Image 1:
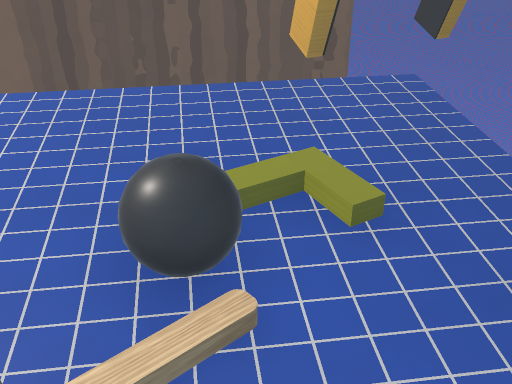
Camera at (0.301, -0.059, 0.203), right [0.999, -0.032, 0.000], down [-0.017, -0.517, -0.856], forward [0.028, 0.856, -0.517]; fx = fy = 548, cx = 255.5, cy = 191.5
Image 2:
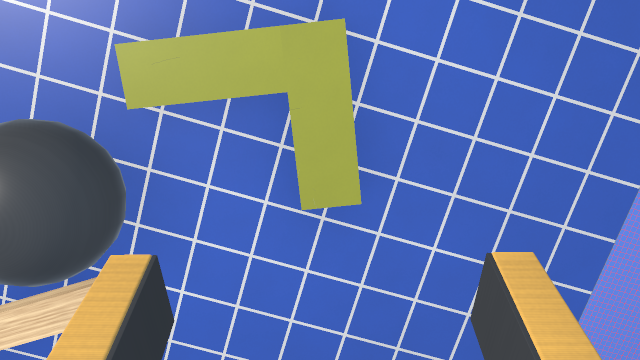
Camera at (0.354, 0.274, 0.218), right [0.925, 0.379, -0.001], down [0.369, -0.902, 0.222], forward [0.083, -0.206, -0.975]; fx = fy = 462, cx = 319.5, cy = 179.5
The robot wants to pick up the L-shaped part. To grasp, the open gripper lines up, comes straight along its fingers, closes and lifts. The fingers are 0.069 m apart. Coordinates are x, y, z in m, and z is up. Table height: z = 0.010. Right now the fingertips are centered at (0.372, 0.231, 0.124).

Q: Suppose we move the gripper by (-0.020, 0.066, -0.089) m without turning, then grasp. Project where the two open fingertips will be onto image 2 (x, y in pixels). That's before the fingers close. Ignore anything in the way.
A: (247, 15) and (430, 13)

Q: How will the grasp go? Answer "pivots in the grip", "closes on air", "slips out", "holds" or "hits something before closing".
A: closes on air
